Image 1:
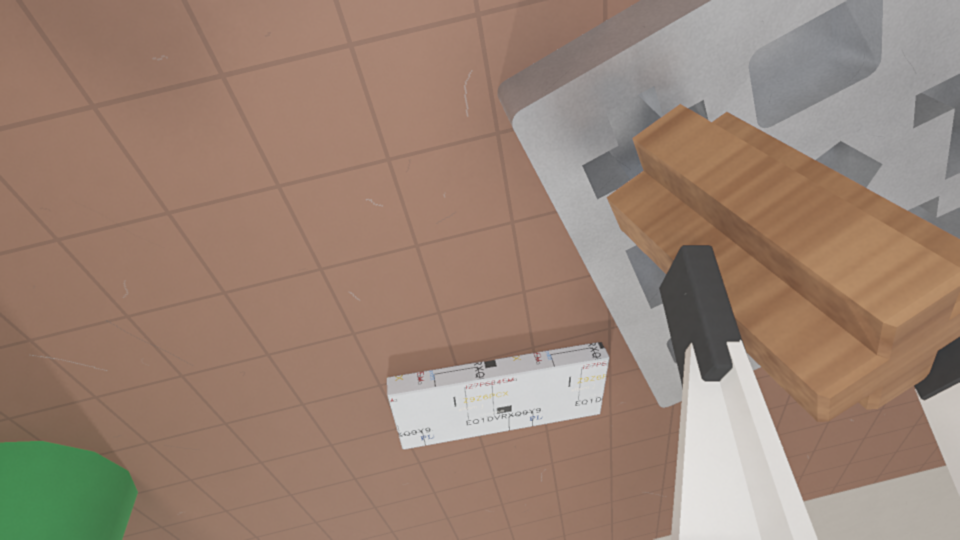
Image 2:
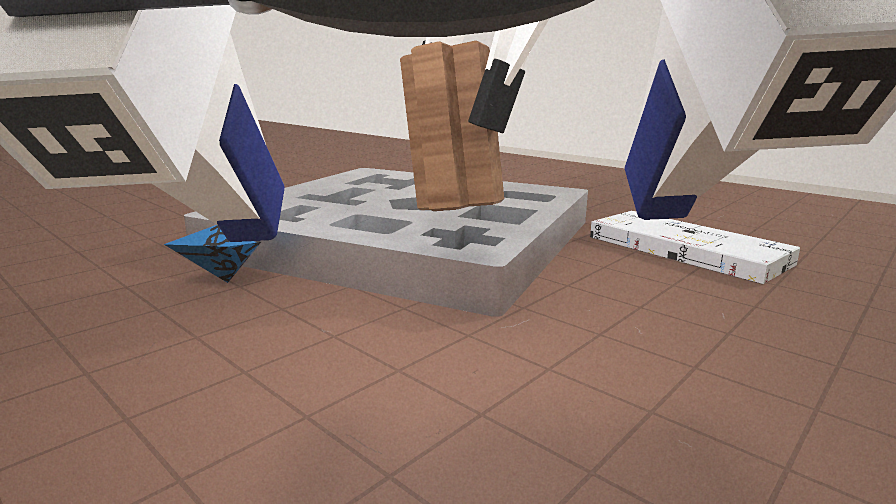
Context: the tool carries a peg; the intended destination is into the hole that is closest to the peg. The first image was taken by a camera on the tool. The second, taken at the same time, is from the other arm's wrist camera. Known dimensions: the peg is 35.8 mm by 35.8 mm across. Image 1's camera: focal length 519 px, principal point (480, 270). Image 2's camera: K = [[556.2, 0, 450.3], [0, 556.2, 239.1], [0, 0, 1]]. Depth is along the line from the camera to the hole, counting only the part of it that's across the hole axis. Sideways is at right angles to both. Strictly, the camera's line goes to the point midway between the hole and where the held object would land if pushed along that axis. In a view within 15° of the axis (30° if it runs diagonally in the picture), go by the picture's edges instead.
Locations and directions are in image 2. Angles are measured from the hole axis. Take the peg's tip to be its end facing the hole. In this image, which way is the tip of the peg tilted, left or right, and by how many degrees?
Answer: Right, 7 degrees
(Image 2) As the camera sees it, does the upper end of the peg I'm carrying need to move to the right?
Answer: Yes
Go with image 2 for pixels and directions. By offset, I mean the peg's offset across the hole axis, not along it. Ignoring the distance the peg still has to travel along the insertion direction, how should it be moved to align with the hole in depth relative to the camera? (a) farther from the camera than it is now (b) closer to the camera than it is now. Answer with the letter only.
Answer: a
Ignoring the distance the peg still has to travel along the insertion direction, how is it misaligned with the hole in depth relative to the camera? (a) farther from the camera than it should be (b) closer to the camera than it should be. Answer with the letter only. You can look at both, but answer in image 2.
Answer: b
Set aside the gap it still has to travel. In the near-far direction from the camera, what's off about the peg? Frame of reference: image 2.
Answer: It's too near the camera.
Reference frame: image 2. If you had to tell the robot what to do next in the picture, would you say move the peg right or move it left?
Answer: I'd say move it right.
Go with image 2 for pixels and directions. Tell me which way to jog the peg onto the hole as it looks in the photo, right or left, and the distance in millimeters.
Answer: Right, 1.0 millimeters
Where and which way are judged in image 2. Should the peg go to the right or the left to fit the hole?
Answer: It should go to the right.
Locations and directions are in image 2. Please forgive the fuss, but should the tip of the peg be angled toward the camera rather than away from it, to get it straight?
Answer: No
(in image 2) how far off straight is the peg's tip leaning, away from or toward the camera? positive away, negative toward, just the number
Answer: -10°
